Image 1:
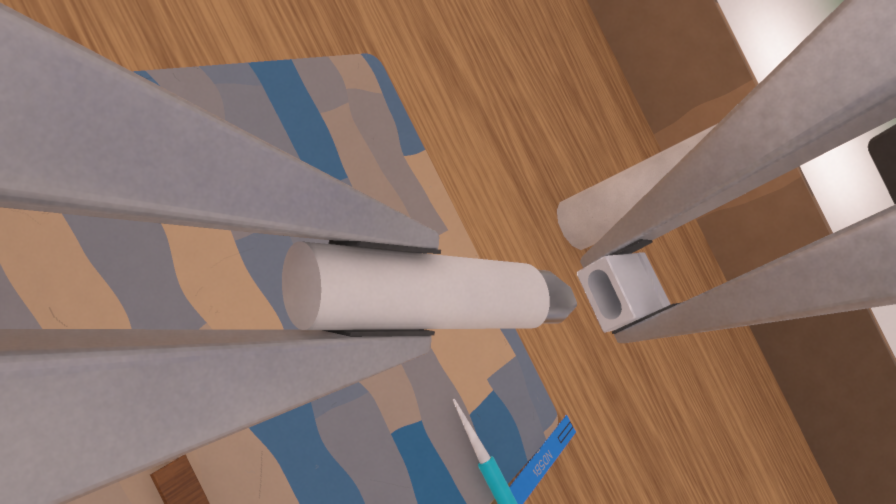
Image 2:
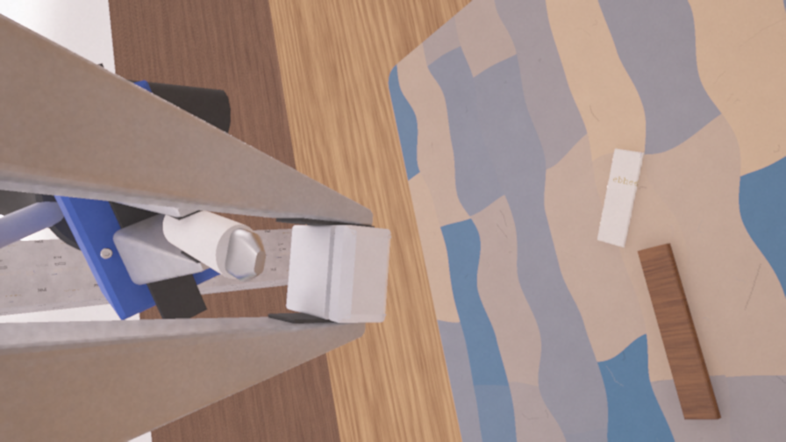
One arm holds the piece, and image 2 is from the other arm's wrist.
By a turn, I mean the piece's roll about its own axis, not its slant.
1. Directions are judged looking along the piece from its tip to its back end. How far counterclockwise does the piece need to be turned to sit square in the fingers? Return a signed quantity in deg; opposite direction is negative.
31
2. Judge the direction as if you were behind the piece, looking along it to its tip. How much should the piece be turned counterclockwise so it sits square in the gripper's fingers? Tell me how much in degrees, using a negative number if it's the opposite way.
-31
